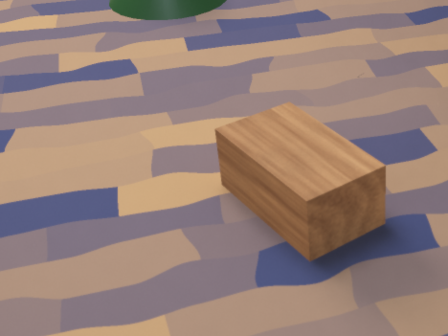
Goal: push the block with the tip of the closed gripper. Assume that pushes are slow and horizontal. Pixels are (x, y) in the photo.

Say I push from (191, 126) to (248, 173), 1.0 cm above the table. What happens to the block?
It slides, and turns counterclockwise by about 5° (seen from above).
